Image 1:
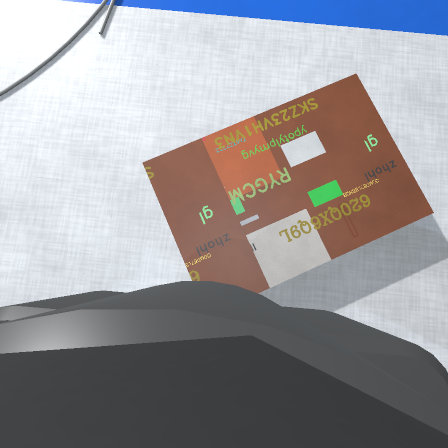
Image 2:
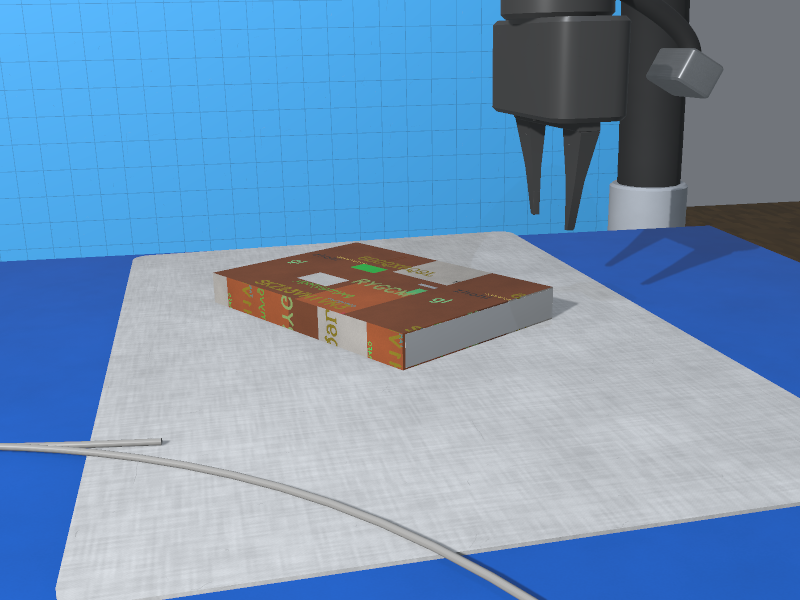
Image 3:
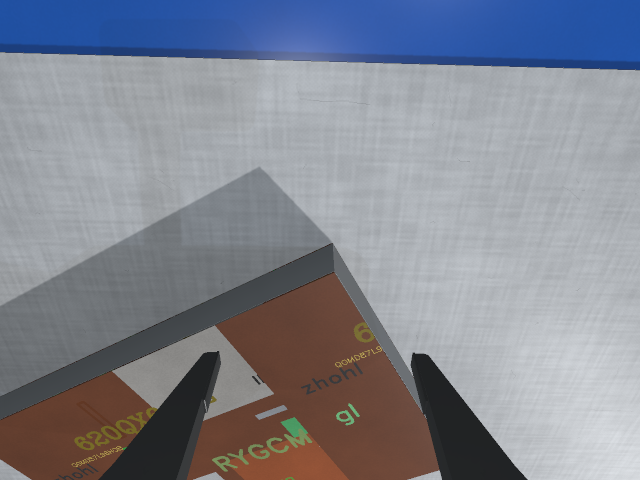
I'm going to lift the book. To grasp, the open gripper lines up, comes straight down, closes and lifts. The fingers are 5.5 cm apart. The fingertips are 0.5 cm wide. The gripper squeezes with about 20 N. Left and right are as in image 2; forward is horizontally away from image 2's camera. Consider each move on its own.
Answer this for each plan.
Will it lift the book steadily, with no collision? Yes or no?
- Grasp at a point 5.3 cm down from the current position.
No
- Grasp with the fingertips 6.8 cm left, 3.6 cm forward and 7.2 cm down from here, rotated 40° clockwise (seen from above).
No
